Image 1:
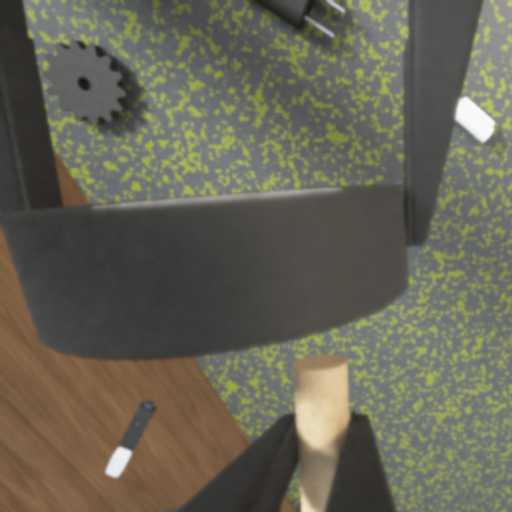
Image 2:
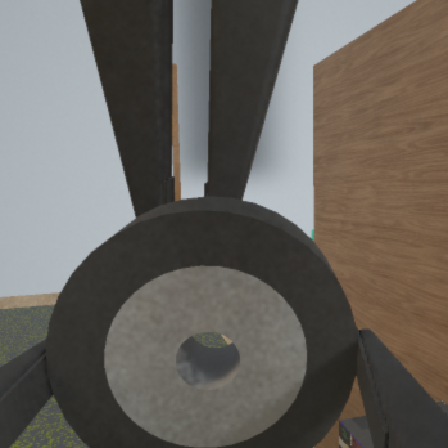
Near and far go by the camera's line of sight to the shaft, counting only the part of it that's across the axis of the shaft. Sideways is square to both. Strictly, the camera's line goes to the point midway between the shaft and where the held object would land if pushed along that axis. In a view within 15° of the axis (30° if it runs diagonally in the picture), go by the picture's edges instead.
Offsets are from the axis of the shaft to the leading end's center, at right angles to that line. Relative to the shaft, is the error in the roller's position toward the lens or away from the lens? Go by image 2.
Toward the lens
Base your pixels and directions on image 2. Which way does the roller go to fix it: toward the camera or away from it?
Away from the camera, 5.1 mm.
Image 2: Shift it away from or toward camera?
Away
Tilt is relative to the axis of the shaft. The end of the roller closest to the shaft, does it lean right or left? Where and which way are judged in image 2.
It leans left.
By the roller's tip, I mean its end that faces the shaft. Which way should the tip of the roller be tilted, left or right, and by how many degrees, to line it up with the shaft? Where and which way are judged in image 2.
Right, 2 degrees
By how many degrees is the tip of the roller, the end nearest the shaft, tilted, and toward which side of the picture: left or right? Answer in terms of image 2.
2° to the left
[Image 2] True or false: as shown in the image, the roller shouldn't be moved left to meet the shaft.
False
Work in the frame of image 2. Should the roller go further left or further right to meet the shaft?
left
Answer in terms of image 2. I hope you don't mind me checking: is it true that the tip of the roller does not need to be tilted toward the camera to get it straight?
No
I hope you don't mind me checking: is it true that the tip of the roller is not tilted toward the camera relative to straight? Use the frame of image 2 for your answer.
Yes
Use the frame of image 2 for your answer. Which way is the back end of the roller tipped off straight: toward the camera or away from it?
The back end is tipped toward the camera.
